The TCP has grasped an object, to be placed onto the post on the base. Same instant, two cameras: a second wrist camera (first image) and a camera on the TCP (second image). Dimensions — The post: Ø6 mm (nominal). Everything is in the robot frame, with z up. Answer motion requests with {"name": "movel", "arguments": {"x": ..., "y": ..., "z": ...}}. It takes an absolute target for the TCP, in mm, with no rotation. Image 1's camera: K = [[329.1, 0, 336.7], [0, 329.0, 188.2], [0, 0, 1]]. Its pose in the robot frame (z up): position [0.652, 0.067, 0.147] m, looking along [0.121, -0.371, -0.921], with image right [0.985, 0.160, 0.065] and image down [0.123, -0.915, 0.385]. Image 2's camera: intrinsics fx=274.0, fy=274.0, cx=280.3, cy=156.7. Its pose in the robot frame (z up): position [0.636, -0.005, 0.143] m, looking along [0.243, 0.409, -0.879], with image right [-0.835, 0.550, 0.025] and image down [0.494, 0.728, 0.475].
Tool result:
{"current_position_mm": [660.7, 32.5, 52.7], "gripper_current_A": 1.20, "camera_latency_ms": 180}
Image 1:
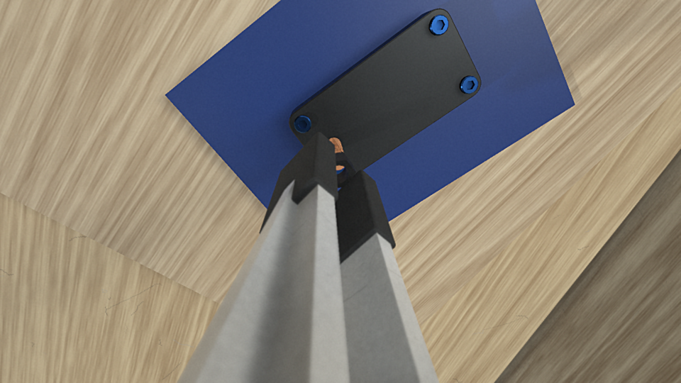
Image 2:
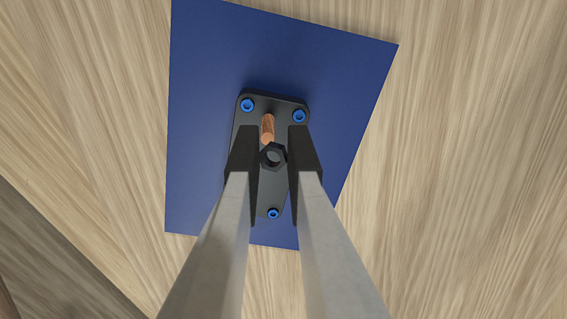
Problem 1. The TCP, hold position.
{"name": "movel", "arguments": {"x": 660.7, "y": 32.5, "z": 52.7}}
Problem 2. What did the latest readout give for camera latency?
180 ms
